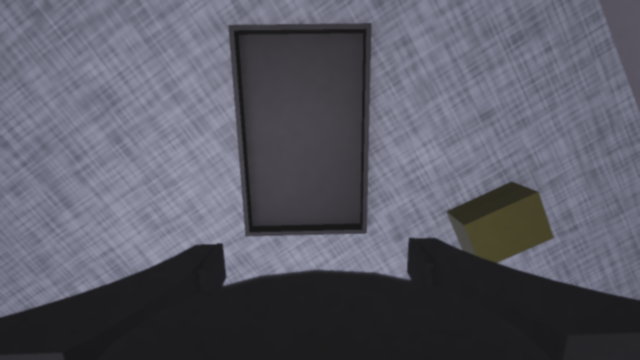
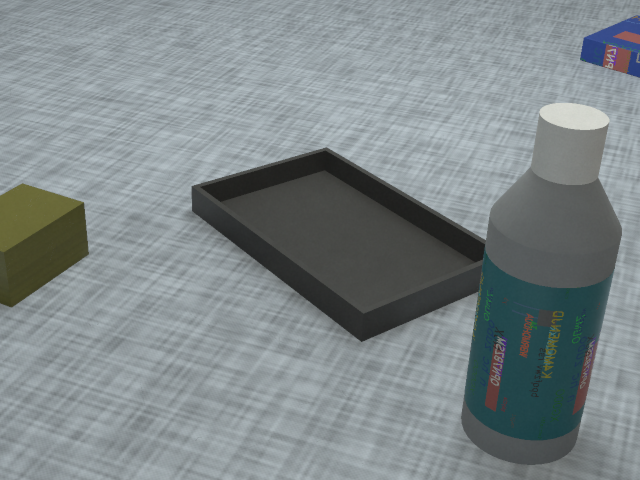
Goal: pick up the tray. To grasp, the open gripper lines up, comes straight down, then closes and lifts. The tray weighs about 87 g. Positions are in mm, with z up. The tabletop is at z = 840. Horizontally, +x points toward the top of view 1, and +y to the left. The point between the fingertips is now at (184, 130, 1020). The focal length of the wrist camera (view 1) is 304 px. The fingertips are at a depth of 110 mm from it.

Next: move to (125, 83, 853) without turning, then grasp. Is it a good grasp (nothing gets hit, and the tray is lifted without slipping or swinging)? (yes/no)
no
